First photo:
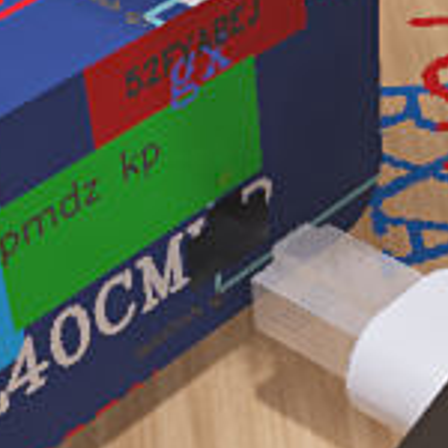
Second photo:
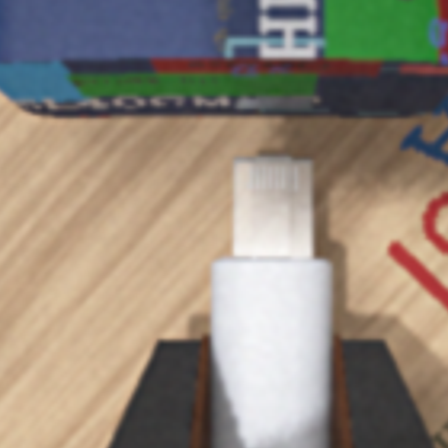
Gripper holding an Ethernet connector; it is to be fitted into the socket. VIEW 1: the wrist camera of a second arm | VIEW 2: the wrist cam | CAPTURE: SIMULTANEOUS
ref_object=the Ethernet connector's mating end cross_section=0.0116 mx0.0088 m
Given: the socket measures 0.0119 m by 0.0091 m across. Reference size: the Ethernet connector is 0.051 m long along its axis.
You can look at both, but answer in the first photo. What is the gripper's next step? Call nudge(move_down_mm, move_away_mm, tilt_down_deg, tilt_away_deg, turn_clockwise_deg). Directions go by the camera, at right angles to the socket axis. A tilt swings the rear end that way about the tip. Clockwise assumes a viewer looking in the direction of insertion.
nudge(0.0, 0.1, 0, 0, 0)
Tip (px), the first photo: (290, 274)
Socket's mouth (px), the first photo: (228, 240)
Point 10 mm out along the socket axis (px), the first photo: (299, 279)
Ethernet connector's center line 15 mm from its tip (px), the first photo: (402, 336)
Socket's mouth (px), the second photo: (274, 103)
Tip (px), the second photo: (273, 160)
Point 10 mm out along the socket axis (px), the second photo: (273, 168)
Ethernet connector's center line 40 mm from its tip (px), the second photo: (271, 426)
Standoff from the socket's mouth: 8.8 mm
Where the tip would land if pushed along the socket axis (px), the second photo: (273, 103)
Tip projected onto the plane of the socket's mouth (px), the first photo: (227, 239)
